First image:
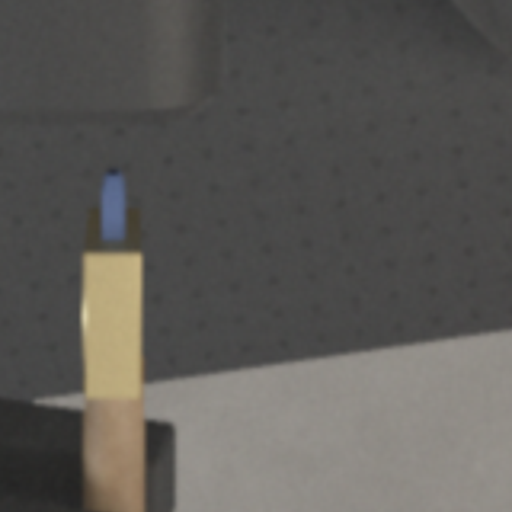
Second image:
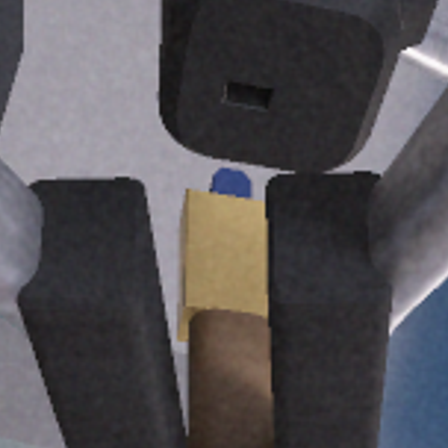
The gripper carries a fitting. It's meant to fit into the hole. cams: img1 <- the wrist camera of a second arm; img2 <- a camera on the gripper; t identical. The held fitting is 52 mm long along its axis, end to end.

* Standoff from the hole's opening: 9.8 mm
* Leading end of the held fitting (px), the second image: (230, 172)
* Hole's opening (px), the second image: (247, 96)
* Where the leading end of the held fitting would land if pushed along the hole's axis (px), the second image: (230, 103)

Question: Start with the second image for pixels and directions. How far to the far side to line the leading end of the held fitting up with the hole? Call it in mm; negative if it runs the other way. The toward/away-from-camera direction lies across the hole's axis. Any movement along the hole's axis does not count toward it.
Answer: -0.9

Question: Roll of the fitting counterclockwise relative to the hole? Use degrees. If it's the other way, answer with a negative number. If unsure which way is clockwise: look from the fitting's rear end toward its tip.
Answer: 0
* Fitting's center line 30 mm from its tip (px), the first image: (114, 459)
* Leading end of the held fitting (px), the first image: (113, 171)

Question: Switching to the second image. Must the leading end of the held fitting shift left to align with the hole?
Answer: No

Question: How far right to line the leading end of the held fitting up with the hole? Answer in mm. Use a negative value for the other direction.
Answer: 1.8
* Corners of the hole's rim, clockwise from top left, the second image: (228, 82), (272, 90), (266, 110), (224, 102)
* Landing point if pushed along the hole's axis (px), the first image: (112, 69)
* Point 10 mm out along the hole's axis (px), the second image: (248, 167)
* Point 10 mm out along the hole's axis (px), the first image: (99, 180)
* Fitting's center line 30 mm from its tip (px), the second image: (232, 415)
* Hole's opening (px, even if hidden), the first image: (98, 74)

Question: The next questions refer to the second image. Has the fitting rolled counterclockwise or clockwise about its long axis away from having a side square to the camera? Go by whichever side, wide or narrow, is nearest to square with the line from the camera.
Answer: Clockwise
